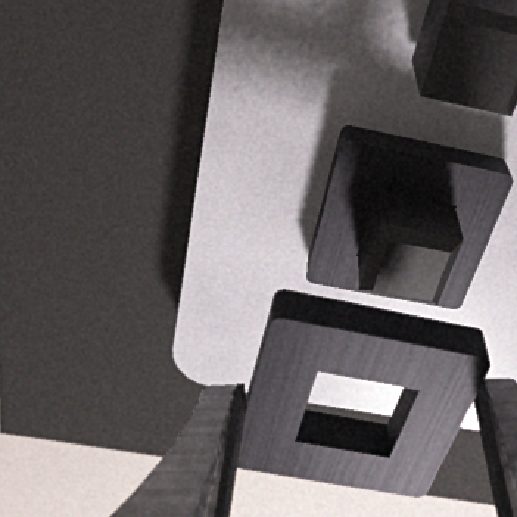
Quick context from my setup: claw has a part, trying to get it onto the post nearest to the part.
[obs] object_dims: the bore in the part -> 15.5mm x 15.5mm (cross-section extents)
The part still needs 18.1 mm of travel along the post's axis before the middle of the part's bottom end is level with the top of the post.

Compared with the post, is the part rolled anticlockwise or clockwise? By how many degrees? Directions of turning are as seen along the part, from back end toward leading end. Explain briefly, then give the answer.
Across its leading end, its midline runs from (254, 365) to (450, 401)
Matched to the post, that would run from (254, 367) to (451, 399)
So it's rolled about 1° clockwise
Answer: 1 deg clockwise
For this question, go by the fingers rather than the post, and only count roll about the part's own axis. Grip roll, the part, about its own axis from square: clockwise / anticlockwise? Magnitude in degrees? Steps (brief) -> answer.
Across its leading end, its midline runs from (254, 365) to (450, 401)
Square in the fingers, that would run from (253, 386) to (456, 381)
So it's rolled about 17° clockwise
Answer: 17 deg clockwise
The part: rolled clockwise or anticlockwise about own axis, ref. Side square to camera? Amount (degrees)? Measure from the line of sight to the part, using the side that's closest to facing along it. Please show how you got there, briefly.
Across its leading end, its midline runs from (254, 365) to (450, 401)
Square to the camera, that would run from (253, 385) to (456, 381)
So it's rolled about 16° clockwise
Answer: 16 deg clockwise
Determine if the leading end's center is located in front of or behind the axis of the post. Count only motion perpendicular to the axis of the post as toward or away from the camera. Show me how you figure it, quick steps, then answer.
Leading end at (354, 383), post at (411, 272)
Gap along the axis ≈ 18.1 mm
Pushed straight on, it lands at (353, 310)
Its miss has a component of 33.9 px away from the viewer
Scale that way ≈ 4.41 px/mm
Offset = 33.9 / 4.41 = 7.7 mm
Answer: Behind
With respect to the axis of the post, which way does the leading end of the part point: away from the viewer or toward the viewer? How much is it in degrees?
0 deg
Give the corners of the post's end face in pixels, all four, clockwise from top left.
(389, 241), (450, 253), (431, 301), (372, 290)
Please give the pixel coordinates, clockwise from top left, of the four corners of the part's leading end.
(276, 285), (486, 328), (419, 465), (236, 433)
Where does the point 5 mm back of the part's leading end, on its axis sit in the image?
(355, 407)
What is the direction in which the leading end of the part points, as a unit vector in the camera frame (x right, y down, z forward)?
[-0.01, -0.53, 0.85]
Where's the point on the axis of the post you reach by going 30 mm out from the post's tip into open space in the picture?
(428, 401)
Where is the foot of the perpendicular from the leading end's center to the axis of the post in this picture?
(420, 343)
